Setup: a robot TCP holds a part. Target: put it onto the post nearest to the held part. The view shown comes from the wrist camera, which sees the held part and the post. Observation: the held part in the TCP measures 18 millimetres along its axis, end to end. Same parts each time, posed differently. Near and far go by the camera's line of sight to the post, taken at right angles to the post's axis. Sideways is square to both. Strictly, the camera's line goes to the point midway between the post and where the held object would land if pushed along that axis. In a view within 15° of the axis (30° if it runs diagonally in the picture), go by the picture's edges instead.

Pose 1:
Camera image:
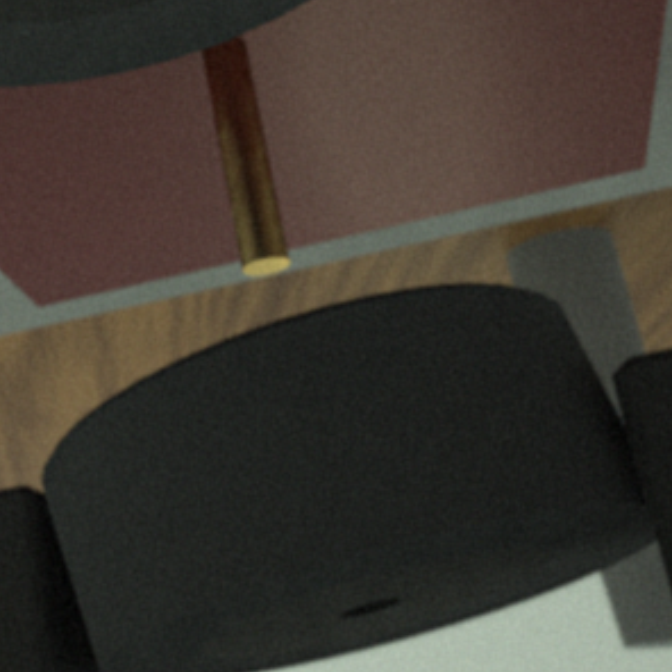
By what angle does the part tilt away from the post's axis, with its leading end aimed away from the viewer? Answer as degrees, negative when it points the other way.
3

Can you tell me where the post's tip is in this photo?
(266, 266)

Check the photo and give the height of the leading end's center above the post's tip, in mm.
14.4 mm

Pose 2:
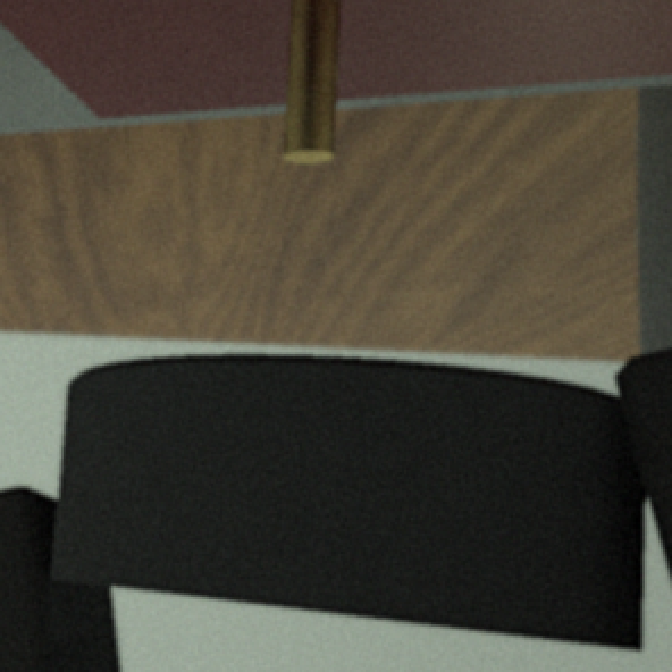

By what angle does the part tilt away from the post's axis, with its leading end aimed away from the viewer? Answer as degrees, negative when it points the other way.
2

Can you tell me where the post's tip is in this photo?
(308, 157)

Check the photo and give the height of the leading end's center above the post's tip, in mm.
21.8 mm

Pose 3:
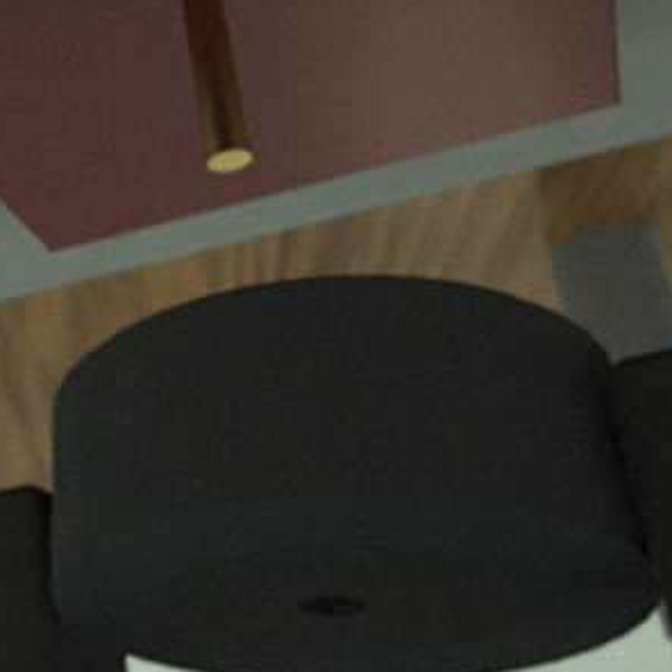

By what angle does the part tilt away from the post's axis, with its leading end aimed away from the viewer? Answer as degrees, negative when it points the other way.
9

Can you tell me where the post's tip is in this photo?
(229, 160)

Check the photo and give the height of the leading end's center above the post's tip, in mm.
29.7 mm

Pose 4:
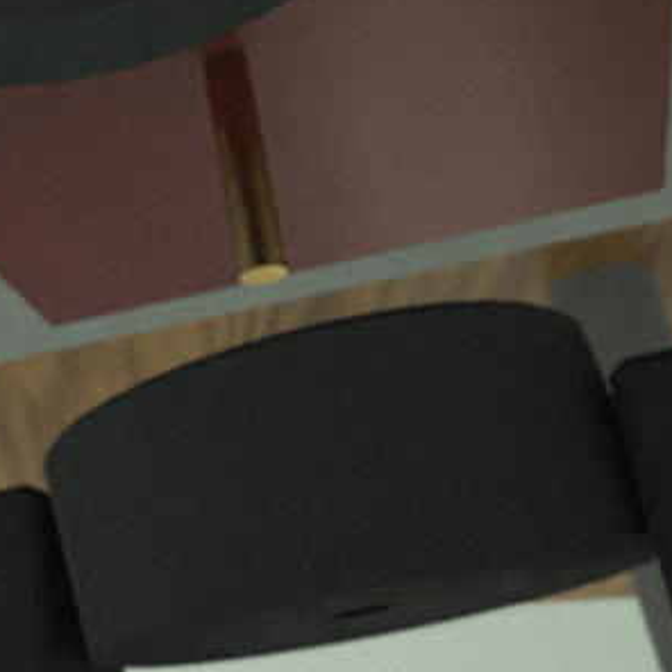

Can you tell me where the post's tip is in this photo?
(263, 275)

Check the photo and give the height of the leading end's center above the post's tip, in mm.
13.7 mm

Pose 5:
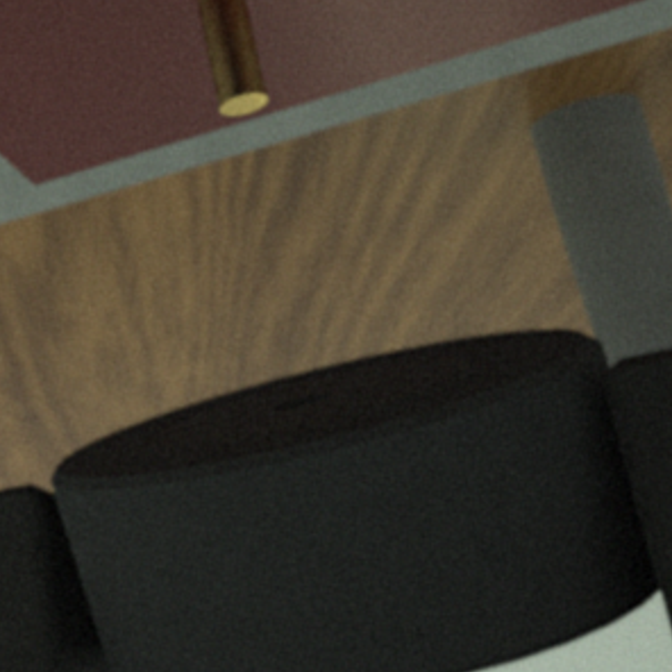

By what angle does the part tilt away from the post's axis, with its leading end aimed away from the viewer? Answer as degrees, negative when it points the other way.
-20

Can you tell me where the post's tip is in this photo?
(243, 104)

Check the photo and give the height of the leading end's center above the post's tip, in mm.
27.9 mm

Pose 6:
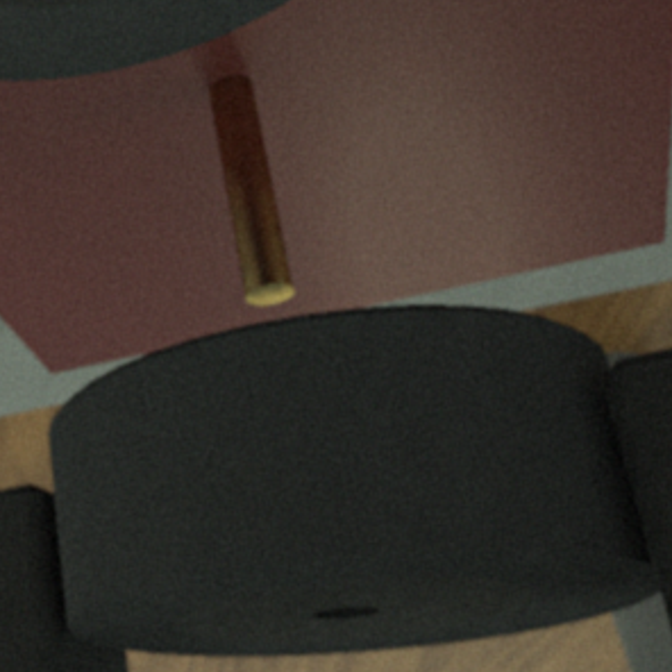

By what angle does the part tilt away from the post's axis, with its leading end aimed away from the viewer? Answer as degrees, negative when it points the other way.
-4

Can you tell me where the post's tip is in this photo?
(269, 294)

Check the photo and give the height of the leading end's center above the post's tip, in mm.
11.7 mm

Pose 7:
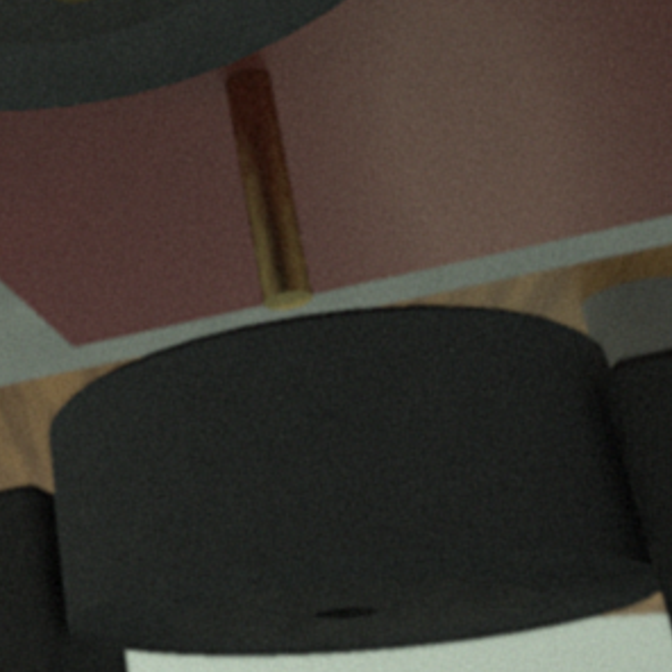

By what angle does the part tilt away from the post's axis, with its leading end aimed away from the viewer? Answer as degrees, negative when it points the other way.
0

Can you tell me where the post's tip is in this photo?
(288, 300)

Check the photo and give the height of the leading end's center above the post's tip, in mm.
10.0 mm

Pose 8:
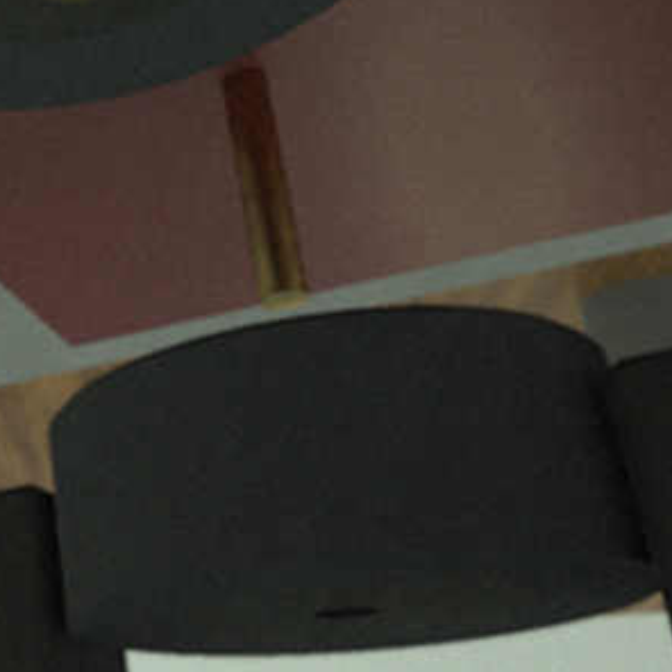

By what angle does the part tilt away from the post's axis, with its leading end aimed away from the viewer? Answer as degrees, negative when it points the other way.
0

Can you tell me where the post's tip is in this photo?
(284, 300)

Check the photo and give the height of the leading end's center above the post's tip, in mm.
10.1 mm
